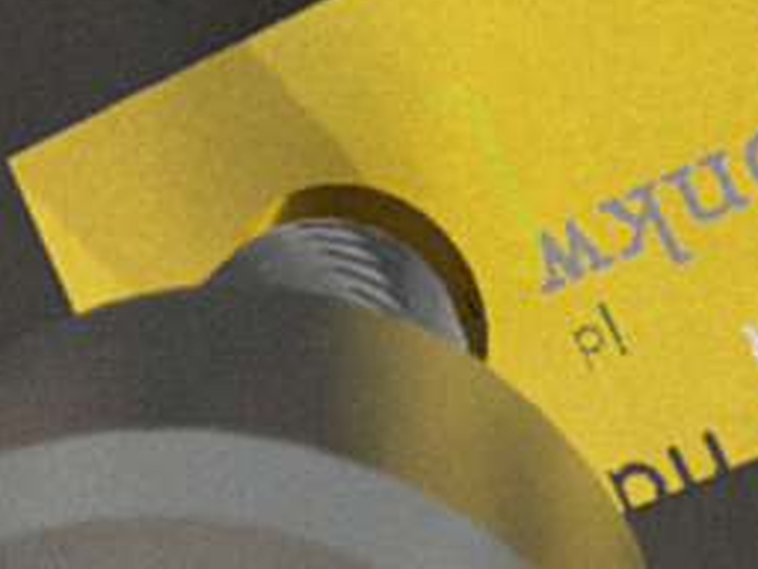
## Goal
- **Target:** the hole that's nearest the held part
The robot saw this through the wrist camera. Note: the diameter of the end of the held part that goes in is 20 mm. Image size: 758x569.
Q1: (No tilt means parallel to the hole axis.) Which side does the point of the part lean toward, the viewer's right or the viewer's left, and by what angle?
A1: The viewer's left, 12.1°
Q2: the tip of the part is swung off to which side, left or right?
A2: left
